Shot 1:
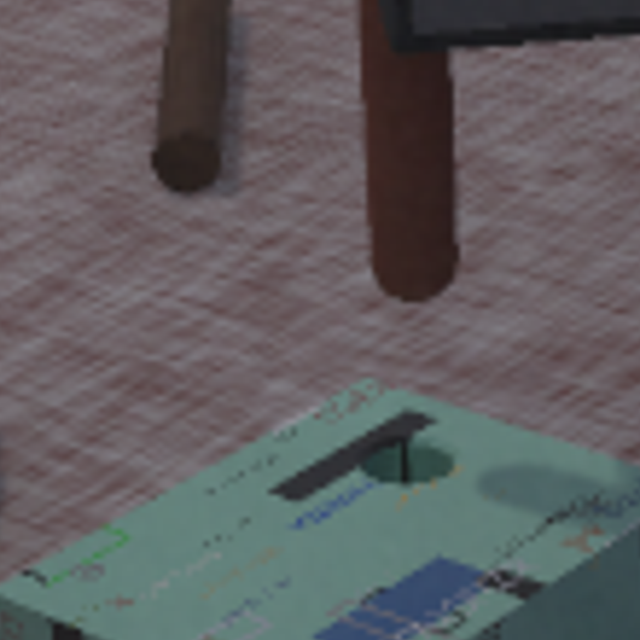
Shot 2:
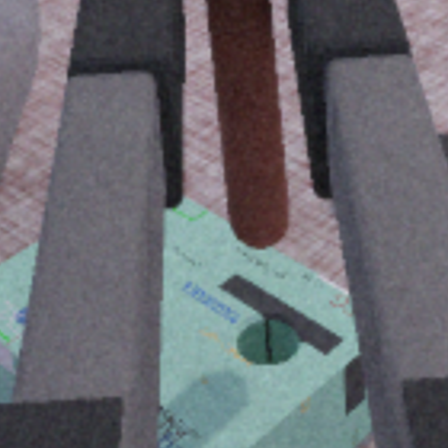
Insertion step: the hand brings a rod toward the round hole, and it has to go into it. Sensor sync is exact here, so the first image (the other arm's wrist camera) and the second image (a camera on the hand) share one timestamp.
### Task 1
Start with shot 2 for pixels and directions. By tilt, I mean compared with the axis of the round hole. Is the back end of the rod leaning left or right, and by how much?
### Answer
Left, 2°
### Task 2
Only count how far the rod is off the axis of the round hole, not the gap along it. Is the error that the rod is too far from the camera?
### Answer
No
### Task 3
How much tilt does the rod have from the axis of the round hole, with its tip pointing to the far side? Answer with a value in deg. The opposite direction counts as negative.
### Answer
0
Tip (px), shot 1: [415, 298]
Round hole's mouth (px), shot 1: [408, 459]
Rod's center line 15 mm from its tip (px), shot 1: [409, 146]
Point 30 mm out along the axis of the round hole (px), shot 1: [394, 158]
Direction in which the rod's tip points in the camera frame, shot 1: [0.05, 0.90, 0.43]
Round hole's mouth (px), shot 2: [267, 338]
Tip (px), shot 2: [261, 242]
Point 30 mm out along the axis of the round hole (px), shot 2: [254, 143]
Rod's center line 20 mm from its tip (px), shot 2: [248, 107]
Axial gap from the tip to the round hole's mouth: 16 mm
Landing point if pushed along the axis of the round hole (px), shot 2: [268, 345]
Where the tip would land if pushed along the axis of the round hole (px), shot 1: [422, 457]
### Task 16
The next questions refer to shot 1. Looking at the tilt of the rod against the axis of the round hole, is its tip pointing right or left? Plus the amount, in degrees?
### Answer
0 degrees
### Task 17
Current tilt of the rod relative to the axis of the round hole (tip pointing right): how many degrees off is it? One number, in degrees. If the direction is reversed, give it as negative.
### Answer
0
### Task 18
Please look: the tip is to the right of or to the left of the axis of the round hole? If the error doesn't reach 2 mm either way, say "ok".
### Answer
ok
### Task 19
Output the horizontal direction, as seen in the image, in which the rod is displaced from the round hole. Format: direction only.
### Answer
right
